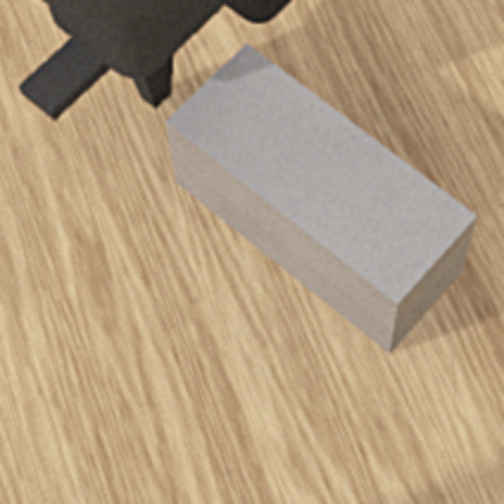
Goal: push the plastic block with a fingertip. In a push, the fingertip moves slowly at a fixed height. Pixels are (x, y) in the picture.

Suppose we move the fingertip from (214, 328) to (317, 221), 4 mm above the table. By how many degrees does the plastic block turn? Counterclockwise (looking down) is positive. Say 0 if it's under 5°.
0
